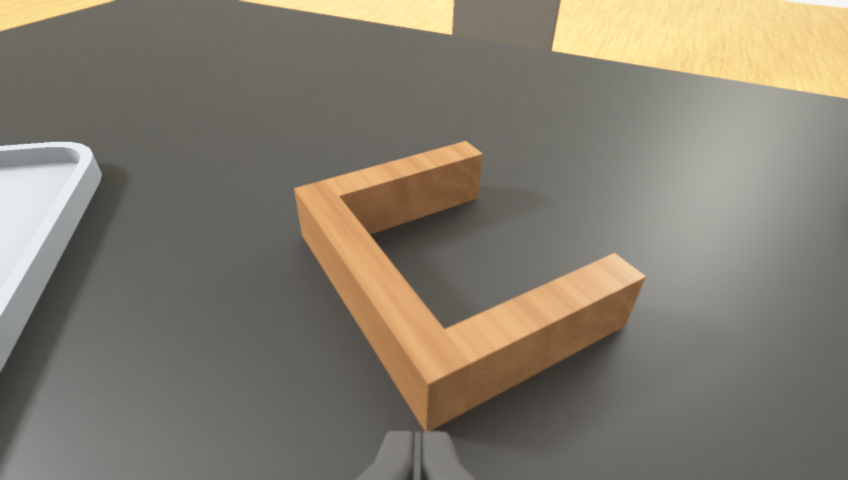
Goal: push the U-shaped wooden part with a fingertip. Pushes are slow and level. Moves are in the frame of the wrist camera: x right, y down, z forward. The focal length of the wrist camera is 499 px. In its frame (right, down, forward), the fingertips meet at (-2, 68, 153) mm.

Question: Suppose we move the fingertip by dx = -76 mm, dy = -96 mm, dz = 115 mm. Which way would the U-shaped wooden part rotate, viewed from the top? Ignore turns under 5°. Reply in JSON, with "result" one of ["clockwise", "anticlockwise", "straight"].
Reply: {"result": "straight"}

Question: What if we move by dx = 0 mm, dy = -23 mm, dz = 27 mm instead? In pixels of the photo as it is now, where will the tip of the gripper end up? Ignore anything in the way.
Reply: (418, 367)
